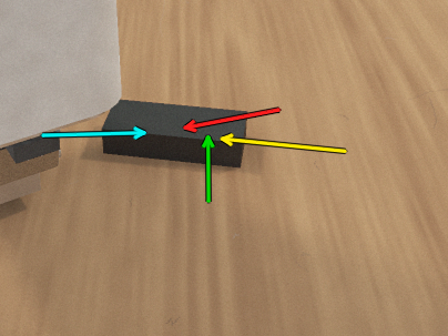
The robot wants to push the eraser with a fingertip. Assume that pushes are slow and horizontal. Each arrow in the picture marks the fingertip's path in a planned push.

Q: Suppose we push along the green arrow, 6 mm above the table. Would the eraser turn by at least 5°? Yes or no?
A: Yes
